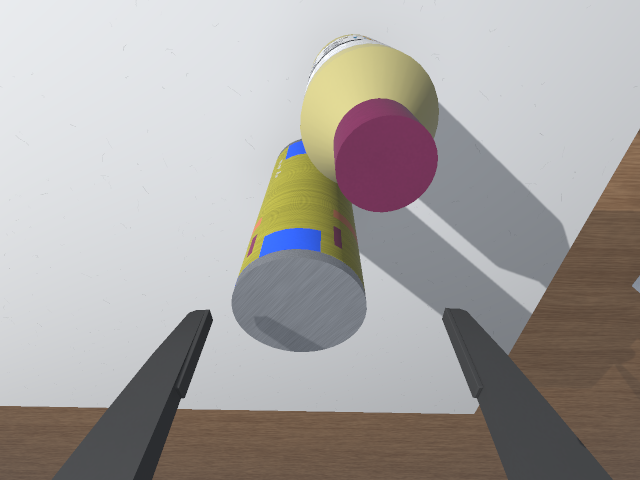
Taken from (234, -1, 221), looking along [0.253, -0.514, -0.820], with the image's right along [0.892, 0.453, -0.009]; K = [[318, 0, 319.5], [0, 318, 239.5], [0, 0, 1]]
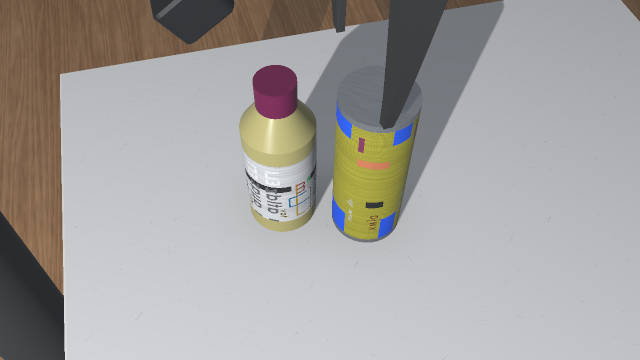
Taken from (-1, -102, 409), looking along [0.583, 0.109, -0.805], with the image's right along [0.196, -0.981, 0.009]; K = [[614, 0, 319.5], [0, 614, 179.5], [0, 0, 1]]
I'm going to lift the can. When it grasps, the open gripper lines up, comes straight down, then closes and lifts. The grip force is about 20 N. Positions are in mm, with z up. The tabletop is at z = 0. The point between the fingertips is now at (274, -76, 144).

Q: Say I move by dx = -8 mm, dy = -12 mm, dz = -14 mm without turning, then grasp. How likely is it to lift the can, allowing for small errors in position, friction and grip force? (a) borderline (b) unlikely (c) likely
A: c

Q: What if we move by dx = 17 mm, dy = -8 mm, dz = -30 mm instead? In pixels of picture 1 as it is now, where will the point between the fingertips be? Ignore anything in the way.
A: (351, 285)

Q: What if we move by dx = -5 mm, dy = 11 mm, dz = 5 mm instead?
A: (329, 299)

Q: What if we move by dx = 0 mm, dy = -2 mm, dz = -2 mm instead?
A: (323, 312)

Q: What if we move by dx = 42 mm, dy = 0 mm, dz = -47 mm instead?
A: (399, 269)

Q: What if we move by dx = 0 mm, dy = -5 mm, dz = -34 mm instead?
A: (320, 262)

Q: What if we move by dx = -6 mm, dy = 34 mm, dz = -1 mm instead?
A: (363, 235)

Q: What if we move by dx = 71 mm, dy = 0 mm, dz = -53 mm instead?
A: (442, 281)
